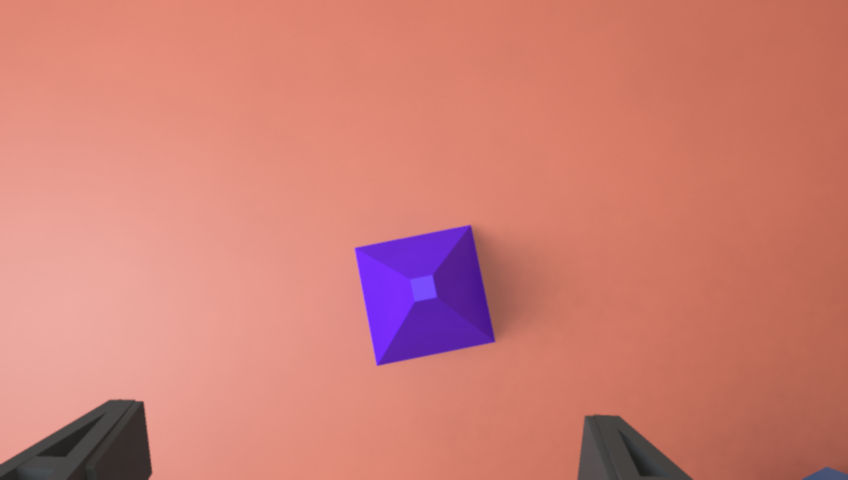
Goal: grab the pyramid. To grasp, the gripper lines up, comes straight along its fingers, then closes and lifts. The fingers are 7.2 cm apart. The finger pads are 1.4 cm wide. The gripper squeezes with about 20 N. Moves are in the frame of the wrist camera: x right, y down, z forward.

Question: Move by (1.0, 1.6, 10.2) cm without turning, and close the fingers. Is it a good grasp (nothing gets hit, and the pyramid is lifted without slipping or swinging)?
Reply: No
